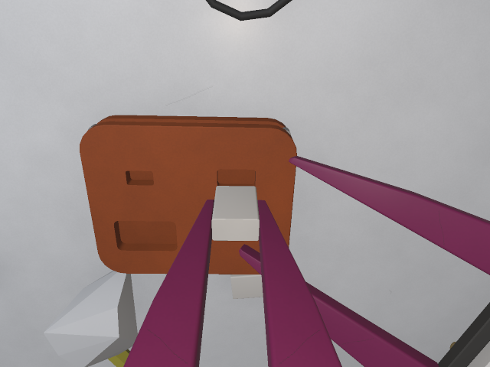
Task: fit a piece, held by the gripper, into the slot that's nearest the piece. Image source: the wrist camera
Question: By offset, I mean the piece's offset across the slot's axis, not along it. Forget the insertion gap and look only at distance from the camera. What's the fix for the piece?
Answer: Move it away from the camera.
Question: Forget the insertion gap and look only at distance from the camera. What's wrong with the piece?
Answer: Too close to the camera.
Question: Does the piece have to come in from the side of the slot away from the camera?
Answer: No
